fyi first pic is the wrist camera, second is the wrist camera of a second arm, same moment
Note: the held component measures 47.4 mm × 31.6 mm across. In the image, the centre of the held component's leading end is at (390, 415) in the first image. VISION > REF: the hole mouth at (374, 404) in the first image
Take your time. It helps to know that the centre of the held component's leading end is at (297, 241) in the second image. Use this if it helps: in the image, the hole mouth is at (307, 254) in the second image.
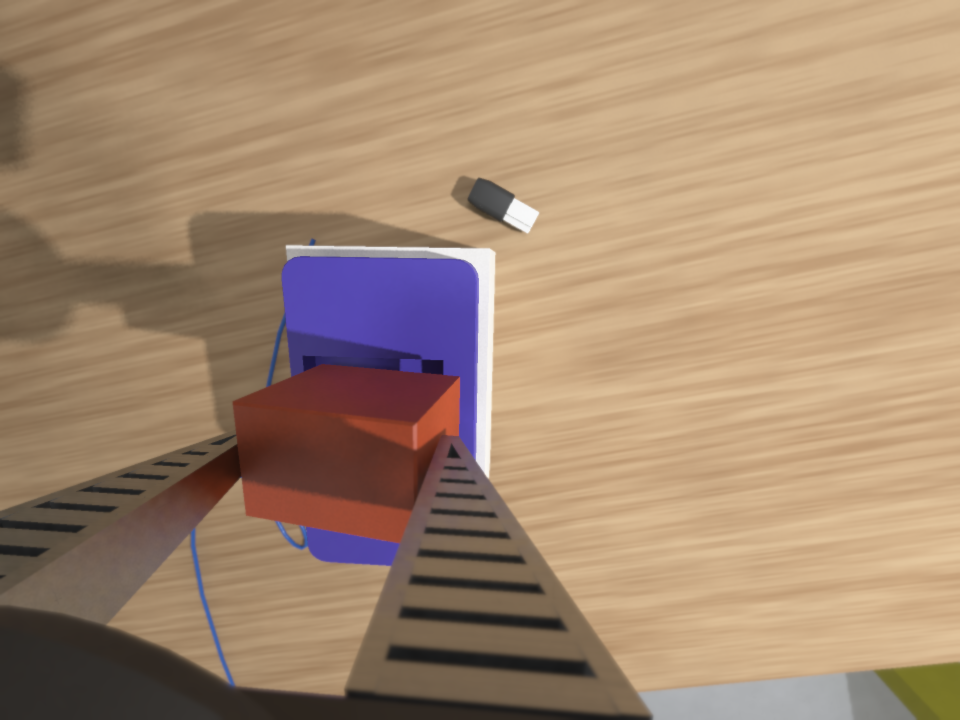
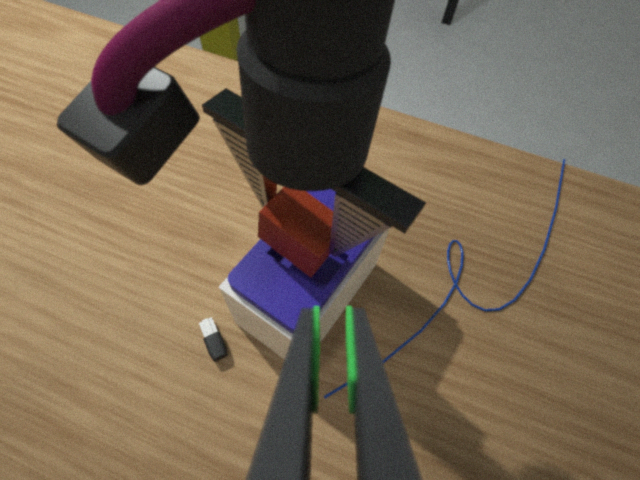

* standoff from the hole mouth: 10.4 mm
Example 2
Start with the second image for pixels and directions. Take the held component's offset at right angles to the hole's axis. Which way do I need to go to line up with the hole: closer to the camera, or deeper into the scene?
Closer to the camera.
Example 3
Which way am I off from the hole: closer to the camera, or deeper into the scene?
Deeper into the scene.
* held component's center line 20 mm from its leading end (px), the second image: (301, 229)
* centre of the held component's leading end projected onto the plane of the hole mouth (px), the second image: (297, 248)
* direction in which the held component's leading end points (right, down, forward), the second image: [-0.16, 0.40, 0.90]
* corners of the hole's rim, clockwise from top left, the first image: (302, 355), (443, 360), (443, 450), (310, 444)
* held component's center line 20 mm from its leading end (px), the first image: (360, 441)
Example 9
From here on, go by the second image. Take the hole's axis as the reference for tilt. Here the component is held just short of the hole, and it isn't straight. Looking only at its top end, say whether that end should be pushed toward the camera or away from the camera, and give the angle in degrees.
Away from the camera, 5°
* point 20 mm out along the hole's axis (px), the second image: (308, 241)
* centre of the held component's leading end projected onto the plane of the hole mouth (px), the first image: (398, 404)
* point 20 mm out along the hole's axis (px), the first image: (353, 427)
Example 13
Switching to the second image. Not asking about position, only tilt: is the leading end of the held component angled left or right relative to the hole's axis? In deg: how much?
7° left
